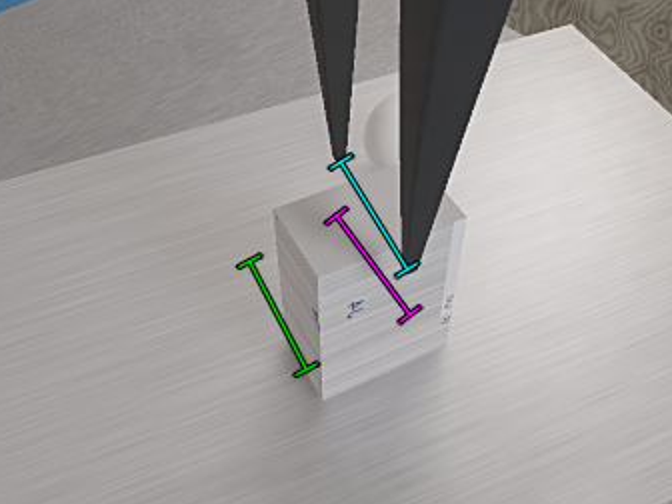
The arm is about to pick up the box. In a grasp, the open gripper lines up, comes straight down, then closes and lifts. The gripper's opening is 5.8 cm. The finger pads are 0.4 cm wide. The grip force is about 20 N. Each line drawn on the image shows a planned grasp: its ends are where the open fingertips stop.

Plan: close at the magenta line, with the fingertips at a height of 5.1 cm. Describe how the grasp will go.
It's held firmly, and lifts cleanly.
